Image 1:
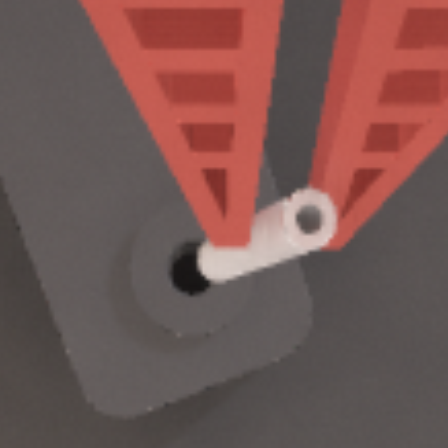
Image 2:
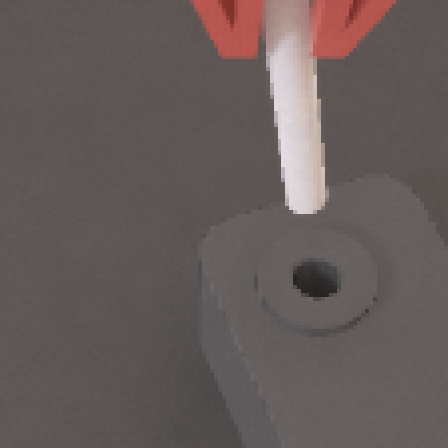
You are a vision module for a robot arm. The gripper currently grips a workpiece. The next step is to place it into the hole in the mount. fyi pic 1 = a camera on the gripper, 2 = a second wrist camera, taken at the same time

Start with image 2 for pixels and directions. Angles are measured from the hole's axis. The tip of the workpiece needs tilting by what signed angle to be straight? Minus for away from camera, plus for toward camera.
+2°
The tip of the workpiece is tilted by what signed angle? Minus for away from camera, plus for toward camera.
-2°
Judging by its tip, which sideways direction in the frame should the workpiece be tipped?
Left
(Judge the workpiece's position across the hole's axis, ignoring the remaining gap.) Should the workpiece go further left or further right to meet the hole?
right
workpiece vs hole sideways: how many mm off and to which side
4.0 mm, left
